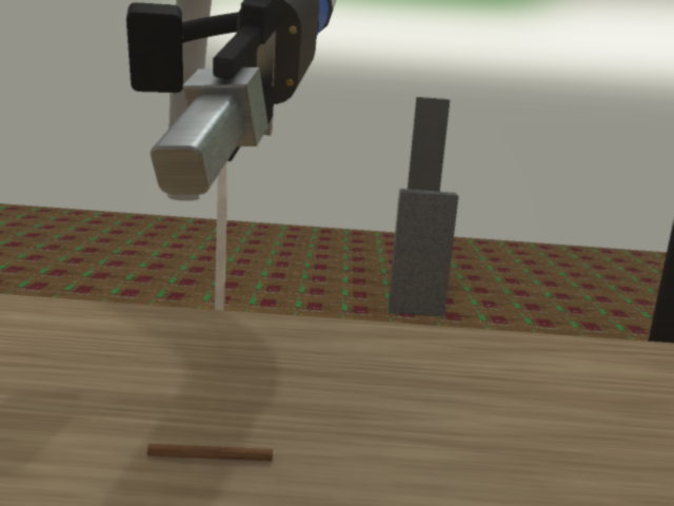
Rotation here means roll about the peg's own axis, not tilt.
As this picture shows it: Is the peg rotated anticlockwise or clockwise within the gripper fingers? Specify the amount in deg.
Anticlockwise, 11 degrees
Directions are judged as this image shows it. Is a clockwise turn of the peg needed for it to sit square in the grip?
Yes
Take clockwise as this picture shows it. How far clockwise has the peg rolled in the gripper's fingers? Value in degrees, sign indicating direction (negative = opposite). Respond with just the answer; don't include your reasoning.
-11
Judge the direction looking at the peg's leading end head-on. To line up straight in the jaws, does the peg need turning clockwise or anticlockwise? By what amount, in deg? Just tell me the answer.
Clockwise, 11 degrees
